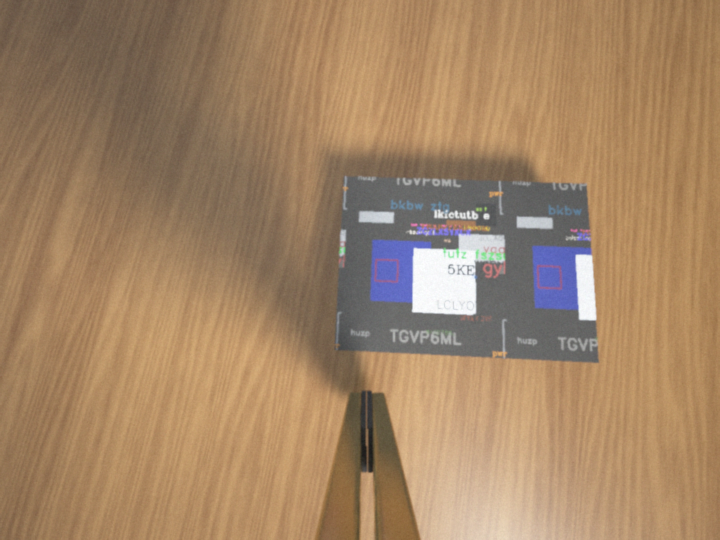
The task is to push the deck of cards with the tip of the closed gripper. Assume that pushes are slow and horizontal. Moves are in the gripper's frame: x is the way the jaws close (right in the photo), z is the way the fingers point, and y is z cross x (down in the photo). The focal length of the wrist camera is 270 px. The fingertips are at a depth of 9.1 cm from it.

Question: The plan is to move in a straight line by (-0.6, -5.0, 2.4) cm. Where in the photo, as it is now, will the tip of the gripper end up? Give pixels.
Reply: (350, 250)

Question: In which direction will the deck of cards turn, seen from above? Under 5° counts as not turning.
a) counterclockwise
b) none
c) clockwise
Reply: c
